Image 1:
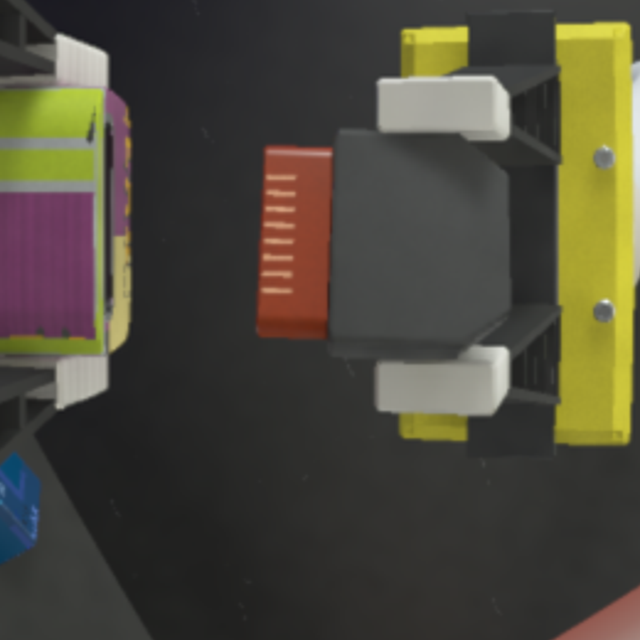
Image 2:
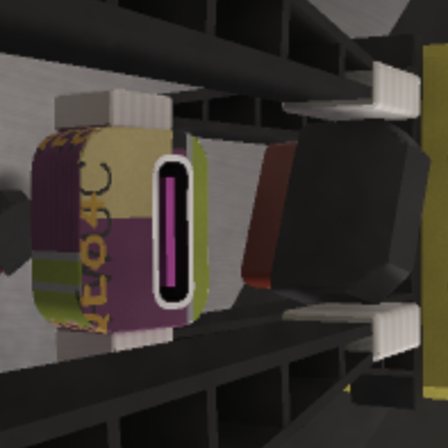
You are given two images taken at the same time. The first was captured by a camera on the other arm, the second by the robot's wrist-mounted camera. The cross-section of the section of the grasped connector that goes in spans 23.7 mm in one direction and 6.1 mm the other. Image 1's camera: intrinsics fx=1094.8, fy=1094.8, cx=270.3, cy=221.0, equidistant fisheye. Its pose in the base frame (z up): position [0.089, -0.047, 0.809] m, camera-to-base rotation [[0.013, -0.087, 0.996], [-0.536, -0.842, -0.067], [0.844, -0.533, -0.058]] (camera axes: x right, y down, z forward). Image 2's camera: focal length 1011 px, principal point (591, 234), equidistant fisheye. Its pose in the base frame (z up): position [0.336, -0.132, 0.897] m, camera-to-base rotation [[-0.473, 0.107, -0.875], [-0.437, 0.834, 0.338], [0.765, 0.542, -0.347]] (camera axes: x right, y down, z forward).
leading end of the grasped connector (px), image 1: (261, 240)
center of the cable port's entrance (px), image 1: (108, 217)
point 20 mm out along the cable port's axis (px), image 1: (265, 217)
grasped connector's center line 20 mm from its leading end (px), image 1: (423, 245)
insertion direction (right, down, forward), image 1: [-1.00, 0.00, 0.01]
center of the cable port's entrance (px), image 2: (173, 232)
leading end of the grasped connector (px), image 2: (264, 215)
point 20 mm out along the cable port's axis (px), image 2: (248, 233)
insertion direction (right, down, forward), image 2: [-0.88, -0.01, 0.47]
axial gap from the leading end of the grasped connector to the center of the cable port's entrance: 19.6 mm
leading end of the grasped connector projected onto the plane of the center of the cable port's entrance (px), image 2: (189, 215)
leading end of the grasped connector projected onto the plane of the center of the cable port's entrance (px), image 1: (103, 239)

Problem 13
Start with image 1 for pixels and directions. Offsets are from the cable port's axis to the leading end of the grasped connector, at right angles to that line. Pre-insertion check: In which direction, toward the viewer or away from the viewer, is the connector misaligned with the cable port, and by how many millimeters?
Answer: Toward the viewer, 3.8 mm

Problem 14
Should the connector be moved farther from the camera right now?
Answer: Yes

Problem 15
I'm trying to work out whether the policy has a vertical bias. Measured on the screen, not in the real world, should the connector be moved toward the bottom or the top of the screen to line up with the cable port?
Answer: Top

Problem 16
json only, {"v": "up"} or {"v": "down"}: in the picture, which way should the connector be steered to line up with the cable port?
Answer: {"v": "up"}

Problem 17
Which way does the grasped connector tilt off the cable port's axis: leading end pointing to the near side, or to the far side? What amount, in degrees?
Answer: far side, 1.5 deg

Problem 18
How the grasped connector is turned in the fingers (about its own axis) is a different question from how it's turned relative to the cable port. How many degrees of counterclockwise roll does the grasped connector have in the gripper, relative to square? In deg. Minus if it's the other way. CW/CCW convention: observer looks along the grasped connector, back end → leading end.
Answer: -17.9

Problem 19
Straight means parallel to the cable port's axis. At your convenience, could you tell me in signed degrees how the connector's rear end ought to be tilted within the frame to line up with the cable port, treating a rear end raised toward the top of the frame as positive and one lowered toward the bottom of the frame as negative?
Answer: +1.9°

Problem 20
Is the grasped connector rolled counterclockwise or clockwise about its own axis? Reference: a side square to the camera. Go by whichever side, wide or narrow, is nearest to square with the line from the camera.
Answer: clockwise

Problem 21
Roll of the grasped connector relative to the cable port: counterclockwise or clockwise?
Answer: clockwise

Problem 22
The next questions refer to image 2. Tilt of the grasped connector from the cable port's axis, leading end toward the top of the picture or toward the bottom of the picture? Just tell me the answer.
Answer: down
